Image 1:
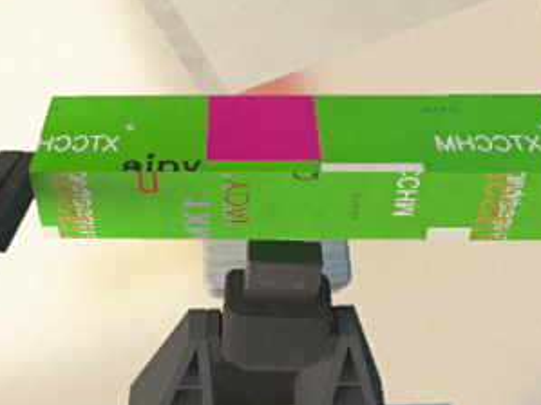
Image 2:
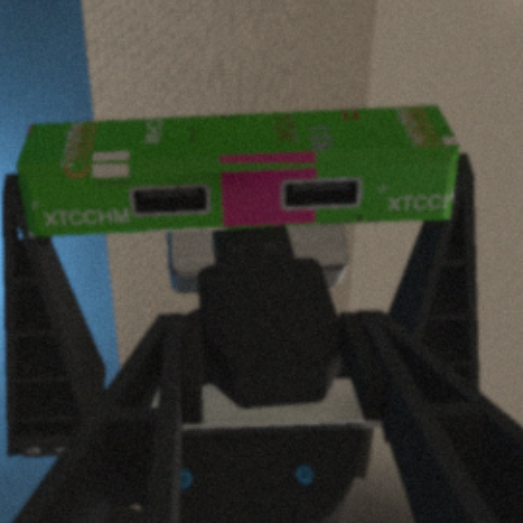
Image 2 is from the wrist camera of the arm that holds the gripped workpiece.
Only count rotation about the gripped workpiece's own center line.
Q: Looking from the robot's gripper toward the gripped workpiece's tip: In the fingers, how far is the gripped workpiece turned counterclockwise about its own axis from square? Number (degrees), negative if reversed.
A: 2
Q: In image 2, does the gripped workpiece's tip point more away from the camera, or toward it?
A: Away
